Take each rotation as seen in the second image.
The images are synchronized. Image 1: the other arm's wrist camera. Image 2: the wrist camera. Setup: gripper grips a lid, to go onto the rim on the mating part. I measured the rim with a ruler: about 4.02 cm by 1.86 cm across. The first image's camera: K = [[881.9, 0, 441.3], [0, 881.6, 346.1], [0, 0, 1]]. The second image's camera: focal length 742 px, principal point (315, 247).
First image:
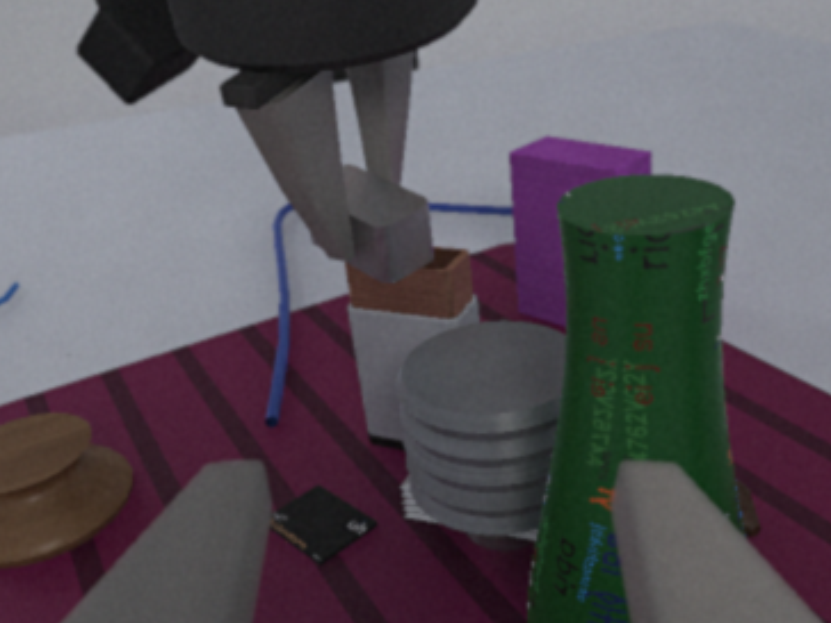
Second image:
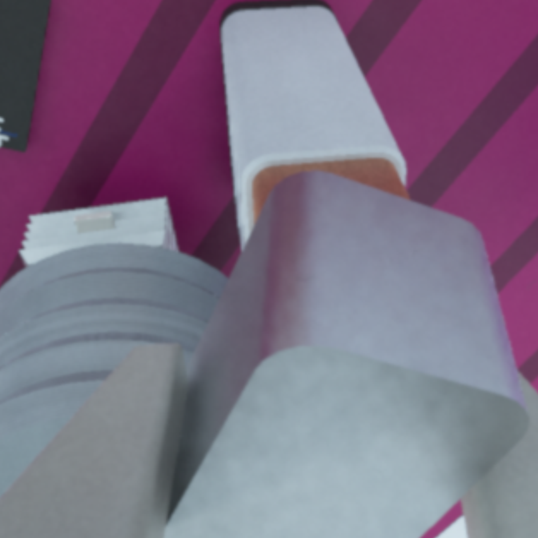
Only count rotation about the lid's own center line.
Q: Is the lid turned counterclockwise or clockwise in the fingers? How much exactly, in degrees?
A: clockwise, 23 deg
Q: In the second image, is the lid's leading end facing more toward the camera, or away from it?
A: away
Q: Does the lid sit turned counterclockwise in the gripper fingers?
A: no
